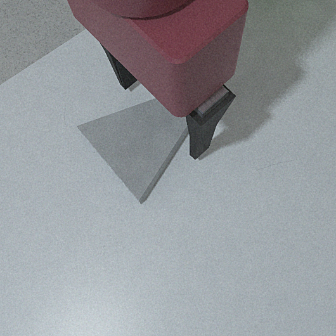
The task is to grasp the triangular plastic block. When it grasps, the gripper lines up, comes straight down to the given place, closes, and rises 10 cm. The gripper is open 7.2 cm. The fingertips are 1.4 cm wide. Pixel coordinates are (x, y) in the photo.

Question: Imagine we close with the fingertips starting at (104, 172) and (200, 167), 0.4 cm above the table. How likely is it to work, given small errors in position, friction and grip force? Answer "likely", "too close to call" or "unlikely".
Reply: too close to call
